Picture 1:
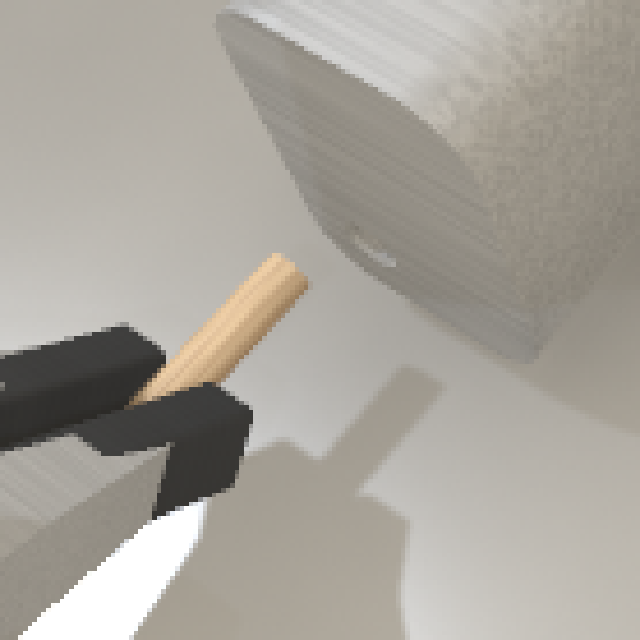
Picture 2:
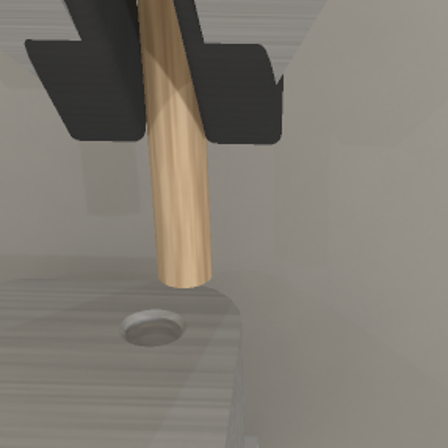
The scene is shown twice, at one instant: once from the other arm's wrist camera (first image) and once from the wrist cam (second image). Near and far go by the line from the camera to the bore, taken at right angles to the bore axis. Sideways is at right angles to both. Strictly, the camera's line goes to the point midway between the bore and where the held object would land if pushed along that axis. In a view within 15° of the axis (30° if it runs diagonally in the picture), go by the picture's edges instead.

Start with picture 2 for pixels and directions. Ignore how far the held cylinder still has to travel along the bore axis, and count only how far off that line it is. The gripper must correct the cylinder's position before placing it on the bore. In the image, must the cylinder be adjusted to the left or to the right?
To the left
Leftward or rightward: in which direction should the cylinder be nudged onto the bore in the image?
Leftward
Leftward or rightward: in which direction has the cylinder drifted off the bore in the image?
Rightward
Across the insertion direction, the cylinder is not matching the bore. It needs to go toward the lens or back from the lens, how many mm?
Back from the lens, 3.0 mm.
